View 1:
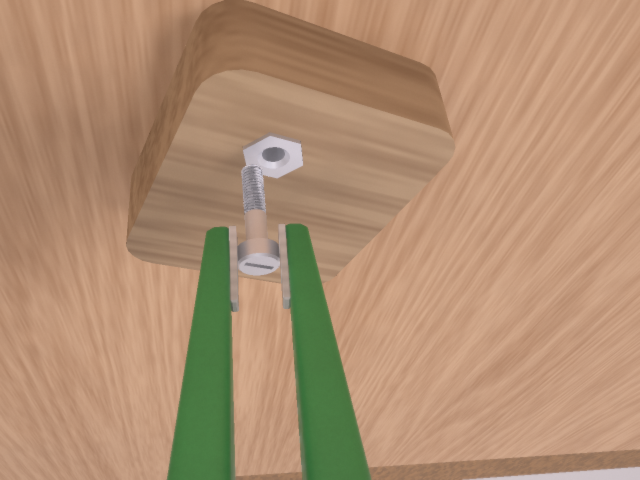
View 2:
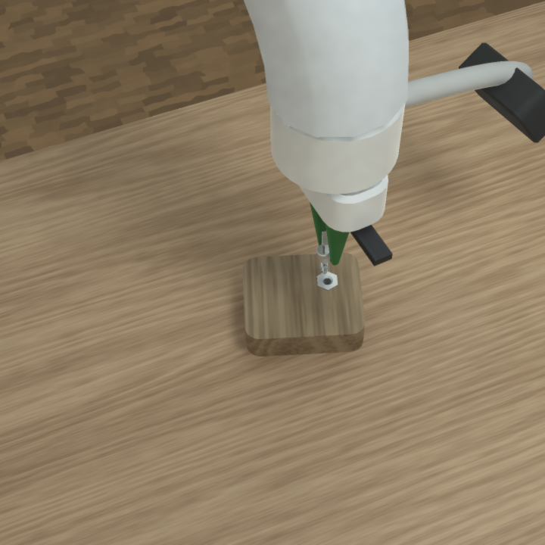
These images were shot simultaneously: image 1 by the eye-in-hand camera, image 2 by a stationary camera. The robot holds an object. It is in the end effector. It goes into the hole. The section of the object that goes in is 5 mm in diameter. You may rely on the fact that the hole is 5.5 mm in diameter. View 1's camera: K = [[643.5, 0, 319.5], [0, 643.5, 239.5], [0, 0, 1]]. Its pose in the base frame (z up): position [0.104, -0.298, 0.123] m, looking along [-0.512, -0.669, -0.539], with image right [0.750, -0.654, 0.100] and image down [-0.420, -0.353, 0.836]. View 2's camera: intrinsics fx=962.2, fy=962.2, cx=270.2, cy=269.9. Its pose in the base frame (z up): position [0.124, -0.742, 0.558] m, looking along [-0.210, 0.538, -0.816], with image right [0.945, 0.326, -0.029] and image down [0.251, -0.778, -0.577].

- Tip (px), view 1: (251, 170)
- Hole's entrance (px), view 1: (273, 158)
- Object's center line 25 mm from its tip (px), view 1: (259, 263)
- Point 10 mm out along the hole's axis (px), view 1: (276, 191)
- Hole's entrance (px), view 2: (327, 280)
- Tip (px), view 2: (324, 271)
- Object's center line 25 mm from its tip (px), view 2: (323, 250)
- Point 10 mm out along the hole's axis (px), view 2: (327, 271)
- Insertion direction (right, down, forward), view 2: [0.03, 0.58, 0.82]
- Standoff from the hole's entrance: 4 mm
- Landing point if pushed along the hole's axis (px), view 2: (324, 274)
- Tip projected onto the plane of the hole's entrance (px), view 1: (251, 158)
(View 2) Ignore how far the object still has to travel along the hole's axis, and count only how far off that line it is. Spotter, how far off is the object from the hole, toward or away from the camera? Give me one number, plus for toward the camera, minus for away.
-5 mm
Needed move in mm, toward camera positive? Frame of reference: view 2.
5 mm
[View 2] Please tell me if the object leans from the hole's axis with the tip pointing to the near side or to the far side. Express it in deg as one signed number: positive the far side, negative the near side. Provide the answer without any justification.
2
